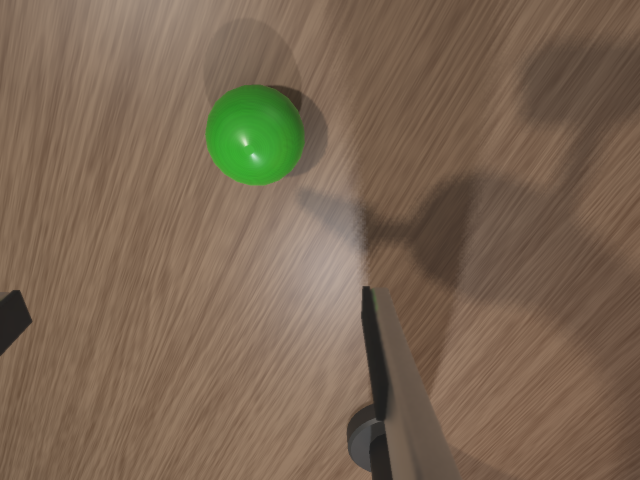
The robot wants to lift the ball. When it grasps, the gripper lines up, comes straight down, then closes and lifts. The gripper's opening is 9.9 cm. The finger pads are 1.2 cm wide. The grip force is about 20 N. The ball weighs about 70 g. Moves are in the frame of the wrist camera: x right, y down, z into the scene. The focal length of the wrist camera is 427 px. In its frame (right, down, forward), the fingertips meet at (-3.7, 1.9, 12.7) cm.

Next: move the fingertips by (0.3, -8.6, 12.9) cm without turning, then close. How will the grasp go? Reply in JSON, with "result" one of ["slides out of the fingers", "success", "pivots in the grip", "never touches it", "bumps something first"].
{"result": "success"}
